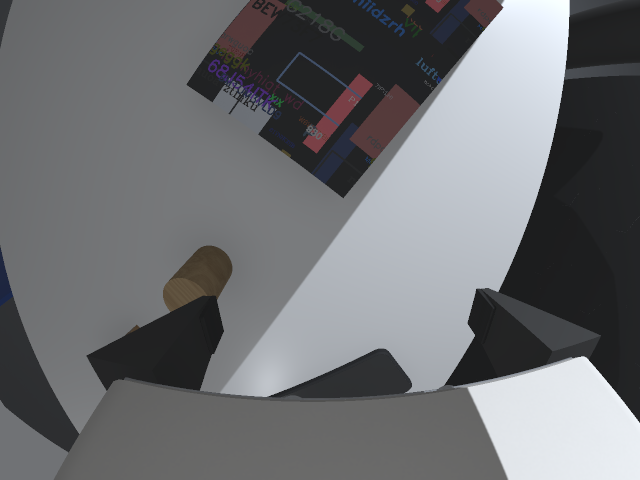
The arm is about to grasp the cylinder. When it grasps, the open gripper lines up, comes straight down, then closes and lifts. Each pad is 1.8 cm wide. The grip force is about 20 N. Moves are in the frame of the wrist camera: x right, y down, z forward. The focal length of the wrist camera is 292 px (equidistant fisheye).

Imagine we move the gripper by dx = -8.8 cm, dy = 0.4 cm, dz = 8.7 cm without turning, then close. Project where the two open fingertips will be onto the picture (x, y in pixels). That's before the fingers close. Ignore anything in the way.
(154, 284) and (286, 287)

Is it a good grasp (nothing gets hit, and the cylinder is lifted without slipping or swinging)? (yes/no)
yes
